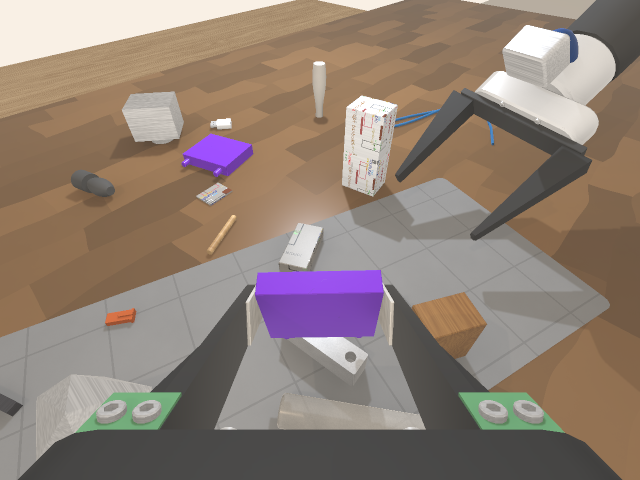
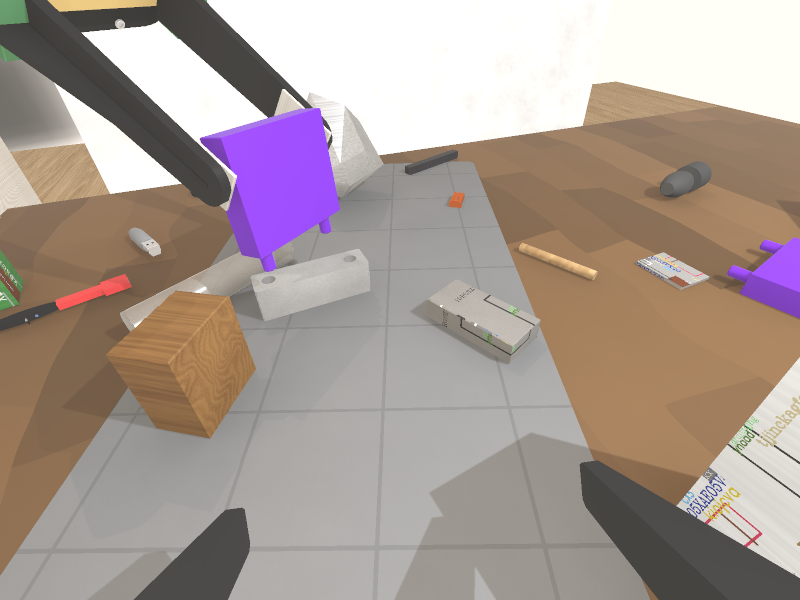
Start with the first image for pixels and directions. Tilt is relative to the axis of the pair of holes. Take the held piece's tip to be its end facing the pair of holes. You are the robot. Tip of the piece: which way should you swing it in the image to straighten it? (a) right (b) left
b

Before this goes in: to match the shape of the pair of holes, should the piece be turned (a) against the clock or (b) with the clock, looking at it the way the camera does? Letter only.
b

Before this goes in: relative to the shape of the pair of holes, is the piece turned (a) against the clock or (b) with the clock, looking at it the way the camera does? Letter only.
a

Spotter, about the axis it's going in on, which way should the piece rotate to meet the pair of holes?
Clockwise

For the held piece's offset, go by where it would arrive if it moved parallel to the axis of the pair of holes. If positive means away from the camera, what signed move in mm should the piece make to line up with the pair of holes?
+4.4 mm

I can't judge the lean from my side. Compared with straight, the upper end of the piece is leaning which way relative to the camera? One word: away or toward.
toward

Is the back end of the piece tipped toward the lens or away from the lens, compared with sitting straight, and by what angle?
Toward the lens, 6°

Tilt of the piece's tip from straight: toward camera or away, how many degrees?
Away, 6°
